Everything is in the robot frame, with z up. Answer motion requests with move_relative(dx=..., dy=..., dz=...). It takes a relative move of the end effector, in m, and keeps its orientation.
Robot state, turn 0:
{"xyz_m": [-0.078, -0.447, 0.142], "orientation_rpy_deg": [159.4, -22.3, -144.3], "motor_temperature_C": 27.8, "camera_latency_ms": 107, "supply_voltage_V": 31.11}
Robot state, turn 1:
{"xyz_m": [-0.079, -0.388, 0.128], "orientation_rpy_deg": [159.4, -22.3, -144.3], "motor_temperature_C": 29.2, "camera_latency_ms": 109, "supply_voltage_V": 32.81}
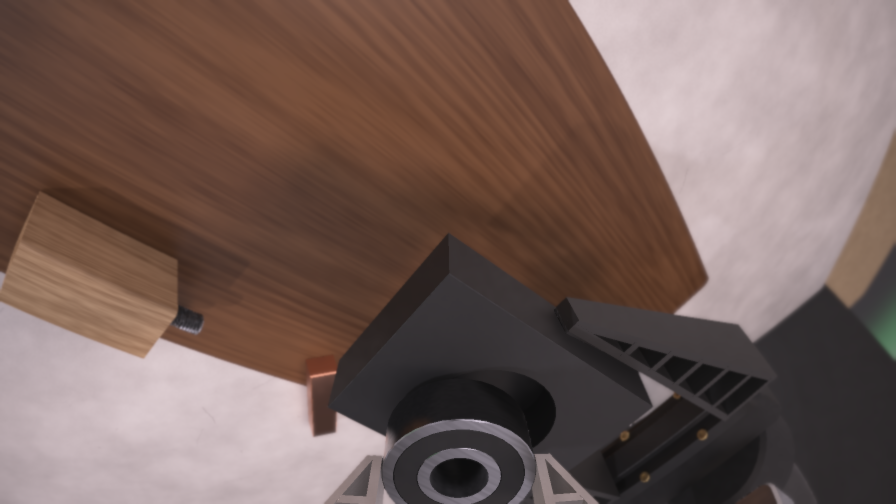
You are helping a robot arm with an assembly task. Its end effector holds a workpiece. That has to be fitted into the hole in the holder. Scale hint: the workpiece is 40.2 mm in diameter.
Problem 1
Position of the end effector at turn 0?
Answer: [-0.078, -0.447, 0.142]
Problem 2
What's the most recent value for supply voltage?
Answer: 32.81 V
